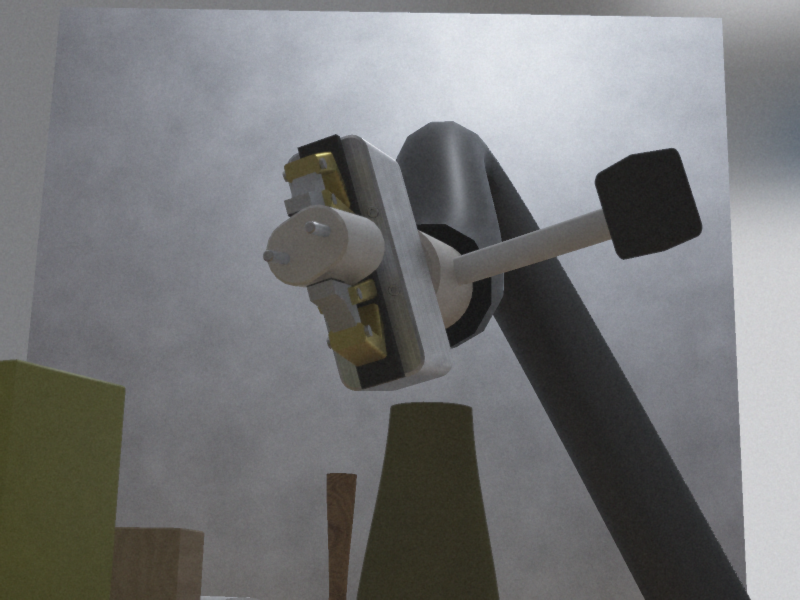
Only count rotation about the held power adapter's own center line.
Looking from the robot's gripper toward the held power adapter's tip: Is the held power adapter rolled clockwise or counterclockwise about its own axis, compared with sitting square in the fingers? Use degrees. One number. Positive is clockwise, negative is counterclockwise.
14
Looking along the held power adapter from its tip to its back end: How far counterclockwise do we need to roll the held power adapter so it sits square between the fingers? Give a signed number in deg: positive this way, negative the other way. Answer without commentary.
-14
